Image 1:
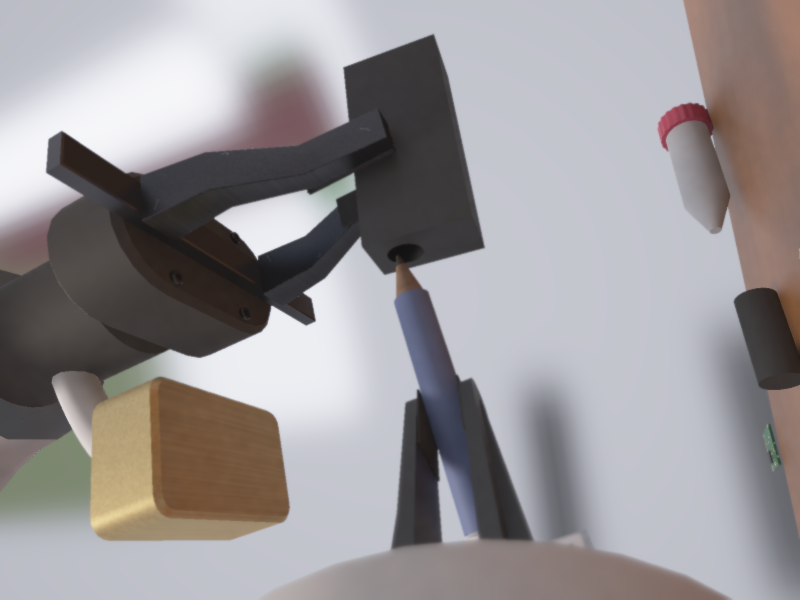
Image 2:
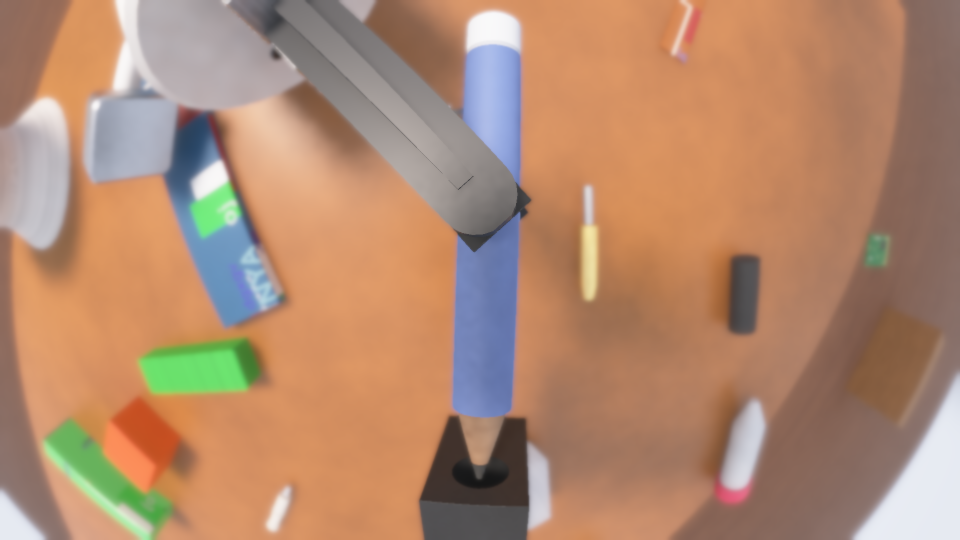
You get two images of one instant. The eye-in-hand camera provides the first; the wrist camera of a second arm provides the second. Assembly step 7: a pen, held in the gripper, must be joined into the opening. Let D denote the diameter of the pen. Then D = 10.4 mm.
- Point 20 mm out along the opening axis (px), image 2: [479, 377]
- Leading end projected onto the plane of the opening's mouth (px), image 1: [397, 255]
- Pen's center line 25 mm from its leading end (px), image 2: [484, 348]
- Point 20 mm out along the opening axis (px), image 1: [414, 314]
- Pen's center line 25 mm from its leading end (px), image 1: [421, 330]
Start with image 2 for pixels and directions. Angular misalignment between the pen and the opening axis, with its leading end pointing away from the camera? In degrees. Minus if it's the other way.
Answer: -8
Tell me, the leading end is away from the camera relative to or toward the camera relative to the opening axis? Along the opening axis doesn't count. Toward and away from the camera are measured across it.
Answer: Toward
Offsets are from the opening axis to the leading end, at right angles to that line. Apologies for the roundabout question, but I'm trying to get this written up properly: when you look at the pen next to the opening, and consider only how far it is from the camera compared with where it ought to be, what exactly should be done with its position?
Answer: Move it farther from the camera
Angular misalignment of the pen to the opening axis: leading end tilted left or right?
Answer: Left
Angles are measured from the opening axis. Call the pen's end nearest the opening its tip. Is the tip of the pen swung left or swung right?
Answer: It's swung left.
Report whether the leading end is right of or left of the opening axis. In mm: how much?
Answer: Left, 0.3 mm
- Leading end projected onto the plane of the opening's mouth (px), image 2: [479, 478]
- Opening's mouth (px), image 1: [405, 253]
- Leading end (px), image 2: [479, 477]
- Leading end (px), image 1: [398, 256]
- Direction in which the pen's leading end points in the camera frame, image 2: [-0.03, 1.00, -0.02]
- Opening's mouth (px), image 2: [480, 471]
